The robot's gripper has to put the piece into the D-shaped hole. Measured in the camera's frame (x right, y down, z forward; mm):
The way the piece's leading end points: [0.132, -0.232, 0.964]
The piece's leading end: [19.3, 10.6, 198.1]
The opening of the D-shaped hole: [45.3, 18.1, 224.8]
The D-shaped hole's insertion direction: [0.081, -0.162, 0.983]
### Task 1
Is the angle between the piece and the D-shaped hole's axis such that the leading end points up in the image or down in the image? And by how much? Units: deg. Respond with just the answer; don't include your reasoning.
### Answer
up, 4°

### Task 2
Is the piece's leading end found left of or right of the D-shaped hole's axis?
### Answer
left

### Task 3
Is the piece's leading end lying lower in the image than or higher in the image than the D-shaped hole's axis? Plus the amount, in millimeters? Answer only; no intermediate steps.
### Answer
higher, 12 mm

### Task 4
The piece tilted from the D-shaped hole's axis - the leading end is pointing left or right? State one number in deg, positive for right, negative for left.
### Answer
3
